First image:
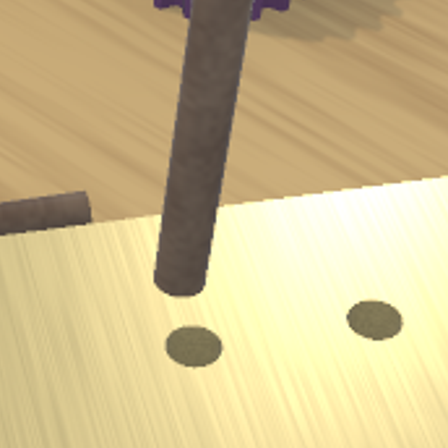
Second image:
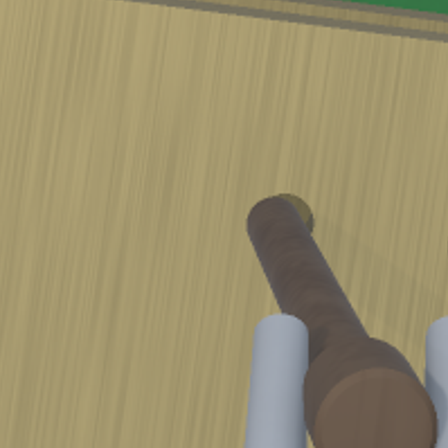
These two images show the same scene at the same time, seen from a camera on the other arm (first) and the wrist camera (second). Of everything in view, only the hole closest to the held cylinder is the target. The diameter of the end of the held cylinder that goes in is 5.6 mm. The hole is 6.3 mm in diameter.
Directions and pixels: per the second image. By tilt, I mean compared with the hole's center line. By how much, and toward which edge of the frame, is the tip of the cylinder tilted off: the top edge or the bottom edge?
2° toward the bottom edge
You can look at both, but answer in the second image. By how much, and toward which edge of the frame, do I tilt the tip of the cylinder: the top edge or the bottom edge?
2° toward the top edge
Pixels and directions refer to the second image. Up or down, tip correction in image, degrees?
Up 2°
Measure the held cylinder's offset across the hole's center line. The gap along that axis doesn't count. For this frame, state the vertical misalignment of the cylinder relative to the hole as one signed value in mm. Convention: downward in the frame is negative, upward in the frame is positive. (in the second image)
+2 mm
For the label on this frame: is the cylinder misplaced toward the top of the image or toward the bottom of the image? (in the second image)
Top
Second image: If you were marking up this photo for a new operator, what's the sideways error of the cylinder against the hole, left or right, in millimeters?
Left, 1 mm
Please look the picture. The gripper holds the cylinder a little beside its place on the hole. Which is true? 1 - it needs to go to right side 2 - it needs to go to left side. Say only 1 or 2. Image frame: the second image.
1
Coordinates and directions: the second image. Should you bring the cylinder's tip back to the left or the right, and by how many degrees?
The right, 5°
